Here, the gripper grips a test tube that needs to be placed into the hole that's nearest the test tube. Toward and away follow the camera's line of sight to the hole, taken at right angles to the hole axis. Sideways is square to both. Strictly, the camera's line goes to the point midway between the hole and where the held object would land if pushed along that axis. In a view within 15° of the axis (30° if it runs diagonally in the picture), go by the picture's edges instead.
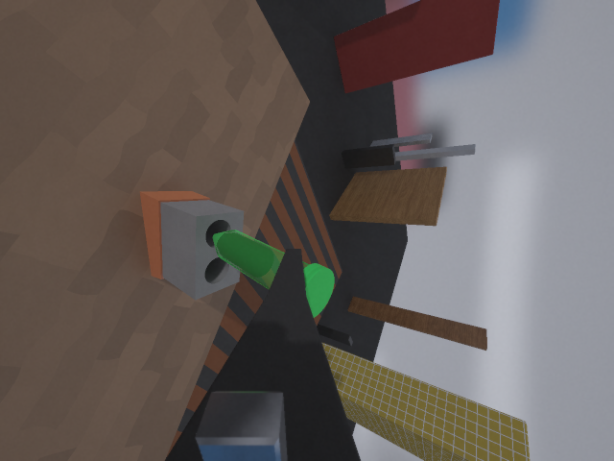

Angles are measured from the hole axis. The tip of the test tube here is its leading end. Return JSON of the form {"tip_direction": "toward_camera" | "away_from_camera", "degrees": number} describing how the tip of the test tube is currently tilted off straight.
{"tip_direction": "away_from_camera", "degrees": 6}
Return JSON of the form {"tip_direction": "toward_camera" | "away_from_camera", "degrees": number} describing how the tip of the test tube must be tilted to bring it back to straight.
{"tip_direction": "toward_camera", "degrees": 6}
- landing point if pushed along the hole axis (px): (211, 235)
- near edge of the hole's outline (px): (207, 229)
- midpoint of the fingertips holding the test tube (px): (294, 274)
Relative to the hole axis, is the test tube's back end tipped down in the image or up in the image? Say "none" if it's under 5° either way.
none
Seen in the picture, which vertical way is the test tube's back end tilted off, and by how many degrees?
Down, 3°
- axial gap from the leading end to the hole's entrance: 6.7 mm
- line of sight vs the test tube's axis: 34°
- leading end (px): (216, 237)
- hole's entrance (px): (218, 234)
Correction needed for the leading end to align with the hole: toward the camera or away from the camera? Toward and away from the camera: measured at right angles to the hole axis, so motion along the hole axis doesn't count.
away
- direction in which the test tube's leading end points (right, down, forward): [-0.75, -0.27, 0.60]
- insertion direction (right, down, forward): [-0.82, -0.26, 0.51]
